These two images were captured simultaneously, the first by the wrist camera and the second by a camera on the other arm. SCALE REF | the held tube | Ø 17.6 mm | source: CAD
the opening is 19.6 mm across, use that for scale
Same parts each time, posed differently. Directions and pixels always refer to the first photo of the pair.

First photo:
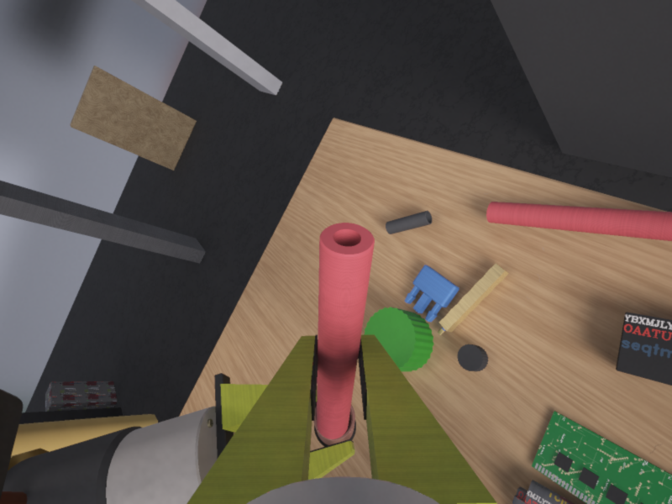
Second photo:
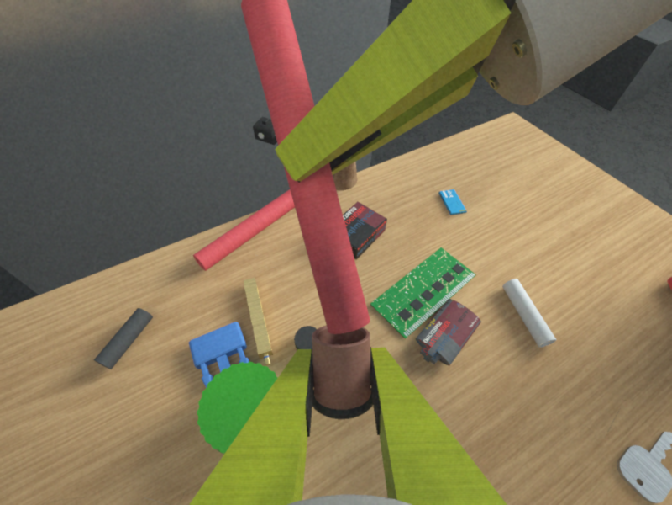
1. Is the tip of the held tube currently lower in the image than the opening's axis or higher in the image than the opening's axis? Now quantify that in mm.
3.7 mm lower

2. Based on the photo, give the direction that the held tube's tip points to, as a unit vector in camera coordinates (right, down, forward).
[-0.05, 0.77, 0.64]

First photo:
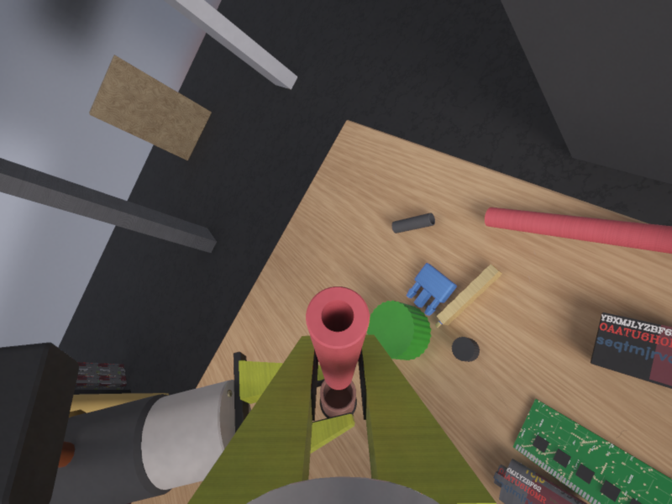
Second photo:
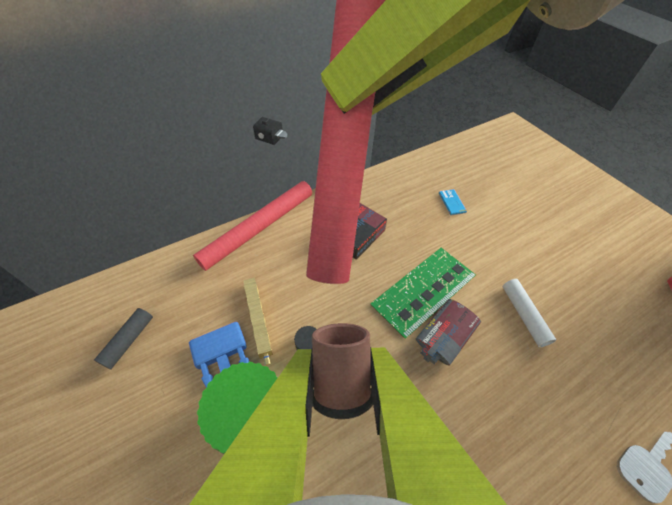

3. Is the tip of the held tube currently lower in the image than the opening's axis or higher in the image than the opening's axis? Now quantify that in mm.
5.0 mm higher

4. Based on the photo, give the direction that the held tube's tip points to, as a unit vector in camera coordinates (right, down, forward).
[0.00, 0.44, 0.90]
